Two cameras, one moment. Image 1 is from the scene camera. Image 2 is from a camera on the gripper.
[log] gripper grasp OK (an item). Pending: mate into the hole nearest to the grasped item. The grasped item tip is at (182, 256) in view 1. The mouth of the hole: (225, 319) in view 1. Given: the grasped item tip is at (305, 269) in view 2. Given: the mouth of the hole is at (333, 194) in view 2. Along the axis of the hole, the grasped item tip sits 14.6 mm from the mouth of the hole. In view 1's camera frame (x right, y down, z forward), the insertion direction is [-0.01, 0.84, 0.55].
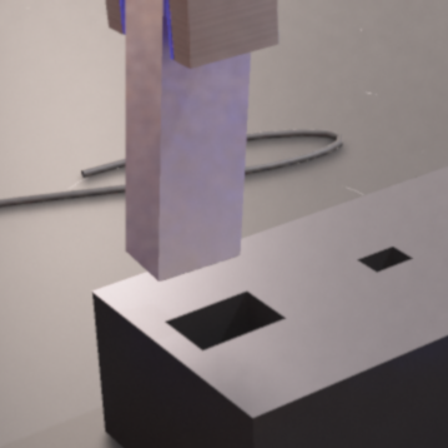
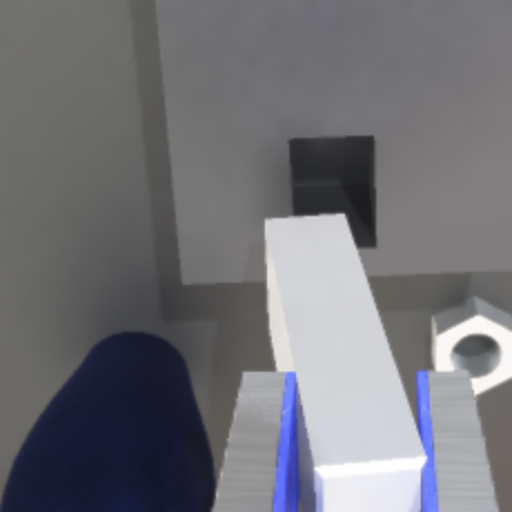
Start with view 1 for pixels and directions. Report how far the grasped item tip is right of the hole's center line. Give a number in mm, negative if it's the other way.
-7.9
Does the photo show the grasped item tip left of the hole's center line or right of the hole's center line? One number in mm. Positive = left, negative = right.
7.9
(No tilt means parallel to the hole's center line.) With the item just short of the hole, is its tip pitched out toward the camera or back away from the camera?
Back away from the camera
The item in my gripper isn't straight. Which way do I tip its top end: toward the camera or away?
Away from the camera.
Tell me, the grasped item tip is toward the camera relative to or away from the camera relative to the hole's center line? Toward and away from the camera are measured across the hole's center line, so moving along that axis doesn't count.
Away
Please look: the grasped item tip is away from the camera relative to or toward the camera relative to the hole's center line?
Away
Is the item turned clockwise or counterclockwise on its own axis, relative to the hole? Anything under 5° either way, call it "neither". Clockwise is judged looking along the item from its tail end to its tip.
neither
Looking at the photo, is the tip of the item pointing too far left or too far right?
It's pointing too far left.
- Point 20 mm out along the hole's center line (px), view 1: (222, 232)
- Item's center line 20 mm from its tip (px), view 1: (185, 168)
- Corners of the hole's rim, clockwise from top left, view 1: (164, 321), (247, 290), (286, 318), (202, 351)
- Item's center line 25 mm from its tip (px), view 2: (325, 345)
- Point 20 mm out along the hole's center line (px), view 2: (337, 247)
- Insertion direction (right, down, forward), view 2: [-0.05, -0.44, 0.90]
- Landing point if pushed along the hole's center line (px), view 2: (305, 229)
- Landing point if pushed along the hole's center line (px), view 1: (186, 319)
